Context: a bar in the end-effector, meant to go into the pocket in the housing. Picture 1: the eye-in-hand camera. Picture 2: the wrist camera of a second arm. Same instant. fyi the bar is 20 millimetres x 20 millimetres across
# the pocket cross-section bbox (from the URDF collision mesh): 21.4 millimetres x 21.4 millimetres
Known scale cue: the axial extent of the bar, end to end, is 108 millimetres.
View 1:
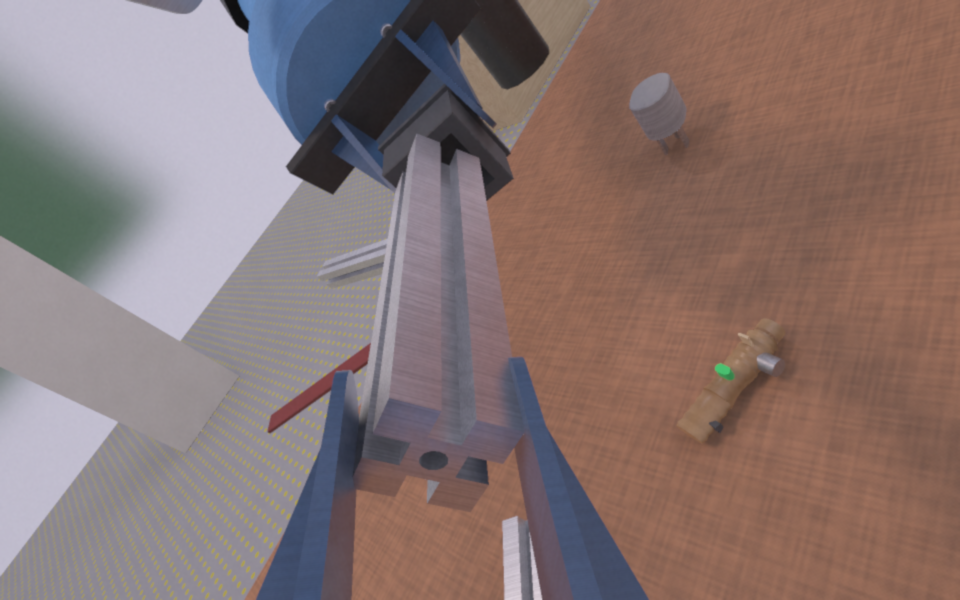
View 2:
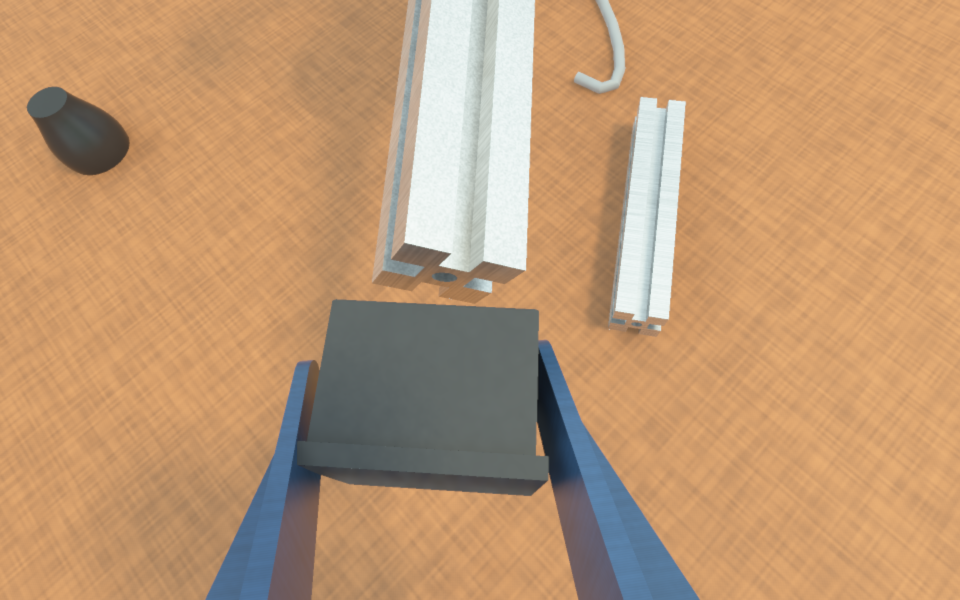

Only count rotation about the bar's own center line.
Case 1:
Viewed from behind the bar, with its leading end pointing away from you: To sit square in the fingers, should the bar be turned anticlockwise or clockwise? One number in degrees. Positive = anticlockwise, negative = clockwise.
23
